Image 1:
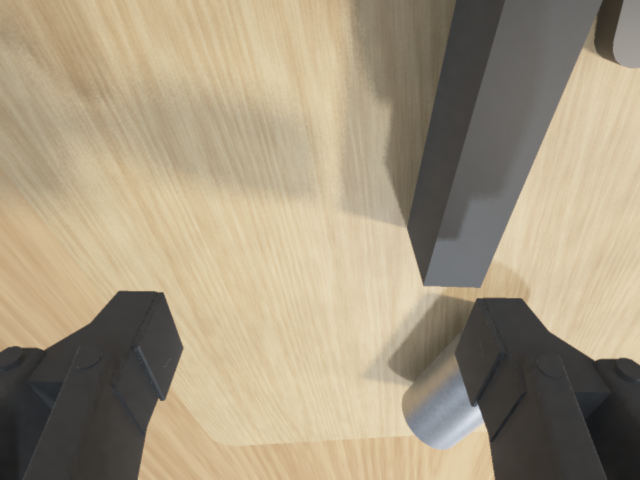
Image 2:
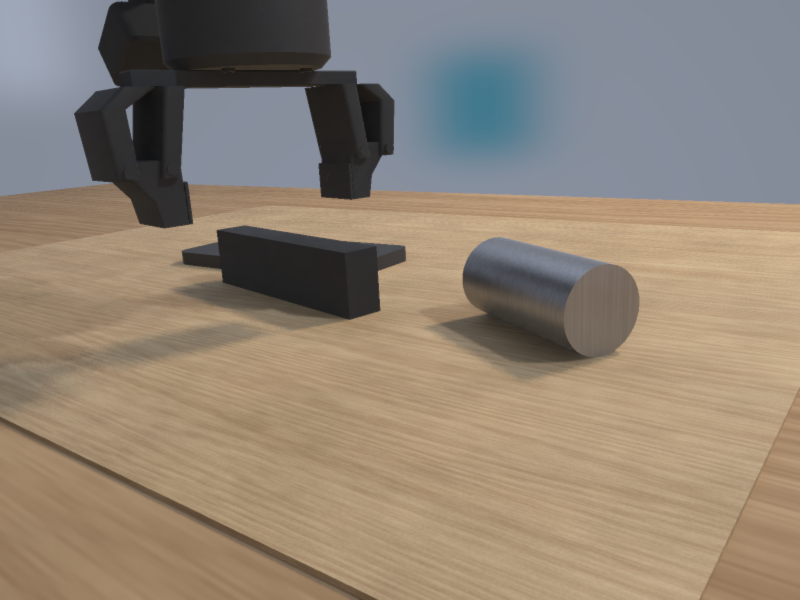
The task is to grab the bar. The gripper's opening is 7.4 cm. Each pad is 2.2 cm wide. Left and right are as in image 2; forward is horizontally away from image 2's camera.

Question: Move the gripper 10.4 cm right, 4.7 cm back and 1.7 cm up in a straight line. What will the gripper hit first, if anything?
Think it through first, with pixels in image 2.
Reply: Path of the gripper's tip: (264, 209) to (541, 162)
Height above the table: 5.4 cm to 7.1 cm
Nothing is in the way.
Answer: Nothing
